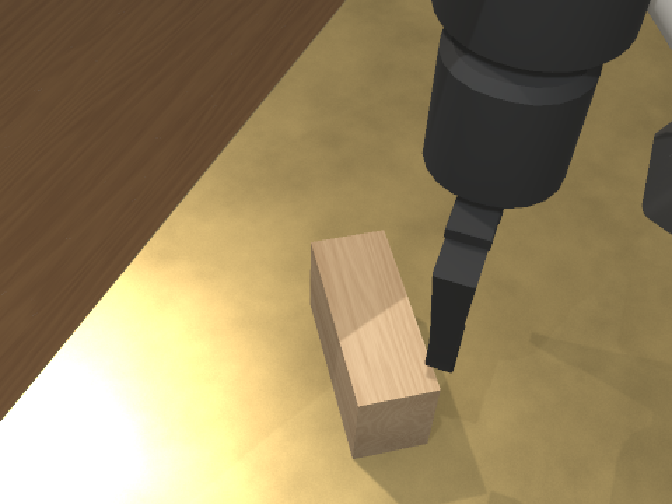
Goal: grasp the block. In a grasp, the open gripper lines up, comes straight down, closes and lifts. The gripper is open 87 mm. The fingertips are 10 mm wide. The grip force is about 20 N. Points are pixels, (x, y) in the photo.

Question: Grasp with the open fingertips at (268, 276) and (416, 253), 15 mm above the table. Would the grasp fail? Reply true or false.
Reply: true
